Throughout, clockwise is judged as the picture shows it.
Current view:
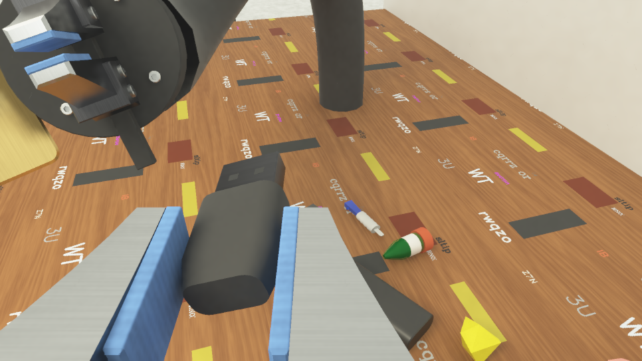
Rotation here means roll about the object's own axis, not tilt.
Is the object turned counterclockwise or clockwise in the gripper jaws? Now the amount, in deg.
counterclockwise, 17 degrees
